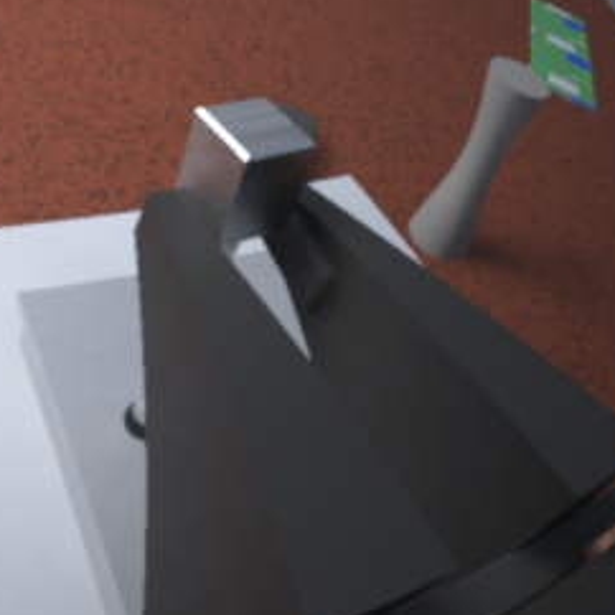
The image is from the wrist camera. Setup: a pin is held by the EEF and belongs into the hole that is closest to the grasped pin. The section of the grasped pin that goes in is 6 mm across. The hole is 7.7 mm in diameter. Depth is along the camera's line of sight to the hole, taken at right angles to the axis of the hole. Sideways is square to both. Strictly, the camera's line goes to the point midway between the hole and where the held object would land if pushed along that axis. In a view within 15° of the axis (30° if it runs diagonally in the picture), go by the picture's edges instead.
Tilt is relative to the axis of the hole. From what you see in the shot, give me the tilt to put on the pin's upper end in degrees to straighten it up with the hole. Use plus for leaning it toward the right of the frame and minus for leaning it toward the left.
4°
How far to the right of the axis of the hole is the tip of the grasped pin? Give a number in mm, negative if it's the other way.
0
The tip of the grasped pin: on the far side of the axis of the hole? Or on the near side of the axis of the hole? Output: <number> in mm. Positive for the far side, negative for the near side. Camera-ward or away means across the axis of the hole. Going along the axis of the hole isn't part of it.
0
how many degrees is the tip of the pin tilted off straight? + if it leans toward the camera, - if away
+2°
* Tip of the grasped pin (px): [149, 412]
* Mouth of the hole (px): [146, 421]
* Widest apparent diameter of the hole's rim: 42 px
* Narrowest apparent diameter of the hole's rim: 35 px
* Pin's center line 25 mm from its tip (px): [191, 314]
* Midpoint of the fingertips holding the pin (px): [217, 200]
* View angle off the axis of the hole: 37 degrees
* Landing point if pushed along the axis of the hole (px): [145, 418]
